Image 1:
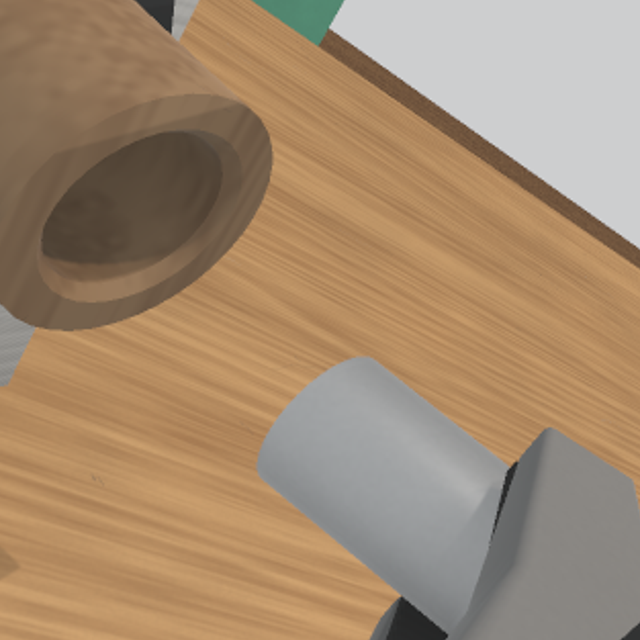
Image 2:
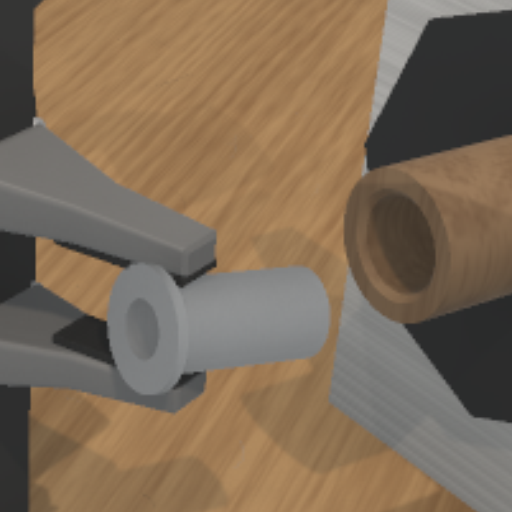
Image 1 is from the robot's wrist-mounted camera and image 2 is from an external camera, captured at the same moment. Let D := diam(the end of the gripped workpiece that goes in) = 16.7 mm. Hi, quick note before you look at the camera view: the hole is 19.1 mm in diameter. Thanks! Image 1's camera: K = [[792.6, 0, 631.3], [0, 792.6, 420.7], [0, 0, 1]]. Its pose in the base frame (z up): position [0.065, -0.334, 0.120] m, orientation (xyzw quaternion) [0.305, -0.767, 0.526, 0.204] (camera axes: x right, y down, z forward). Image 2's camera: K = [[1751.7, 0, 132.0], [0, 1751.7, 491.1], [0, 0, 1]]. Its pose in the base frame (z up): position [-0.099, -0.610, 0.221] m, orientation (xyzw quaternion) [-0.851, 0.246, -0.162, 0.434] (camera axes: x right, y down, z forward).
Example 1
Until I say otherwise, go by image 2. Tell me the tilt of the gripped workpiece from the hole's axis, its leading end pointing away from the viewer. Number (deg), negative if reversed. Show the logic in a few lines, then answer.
If it were straight, the gripped workpiece would be seen about 54° from end-on
It's seen about 53° from end-on
Its tail end leans 54 - 53 = 1° toward the viewer, so its leading end points away from the viewer
Final answer: 1

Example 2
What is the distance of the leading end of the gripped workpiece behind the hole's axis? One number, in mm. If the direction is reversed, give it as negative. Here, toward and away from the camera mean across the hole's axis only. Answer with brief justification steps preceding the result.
Image 2: leading end at (301, 312), hole at (395, 246)
Image 1: leading end at (322, 420), hole at (149, 219)
Let g be the gap along the axis, d the offset away from image 2's camera, and s the offset downward in image 2
s ≈ 6.8 mm
In image 2 it looks 19.0 mm out along the axis: 0.77 g + 0.64 d - 0.01 s = 19.0
In image 1 it looks 2.9 mm across the axis (down is positive): 0.94 d + 0.35 s = 2.9
Solving: g = 24.3 mm, d = 0.6 mm
Final answer: 0.6

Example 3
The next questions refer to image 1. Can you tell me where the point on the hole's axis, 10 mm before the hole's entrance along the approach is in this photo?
(223, 289)

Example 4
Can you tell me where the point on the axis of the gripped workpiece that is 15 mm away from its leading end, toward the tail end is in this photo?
(430, 508)

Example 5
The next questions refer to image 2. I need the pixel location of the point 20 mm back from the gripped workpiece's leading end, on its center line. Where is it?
(209, 322)

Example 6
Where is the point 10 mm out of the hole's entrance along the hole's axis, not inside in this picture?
(354, 257)

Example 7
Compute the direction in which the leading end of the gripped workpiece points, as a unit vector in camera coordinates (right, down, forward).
[0.85, -0.14, 0.52]

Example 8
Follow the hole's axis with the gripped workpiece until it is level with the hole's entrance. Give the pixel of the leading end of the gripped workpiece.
(402, 282)

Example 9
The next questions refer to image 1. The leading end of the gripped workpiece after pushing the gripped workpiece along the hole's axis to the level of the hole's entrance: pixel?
(153, 262)
